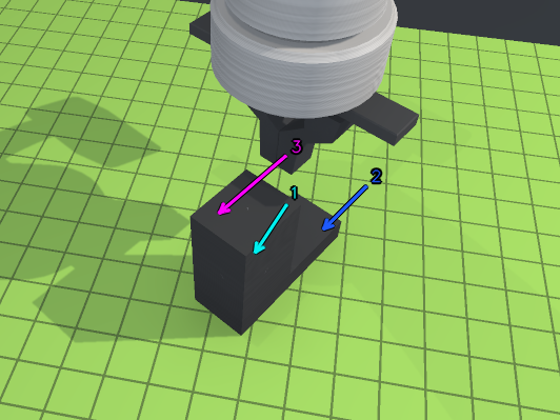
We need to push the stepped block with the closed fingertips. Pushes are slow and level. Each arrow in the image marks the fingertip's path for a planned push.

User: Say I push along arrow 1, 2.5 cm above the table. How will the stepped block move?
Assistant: It slides along with almost no turn.
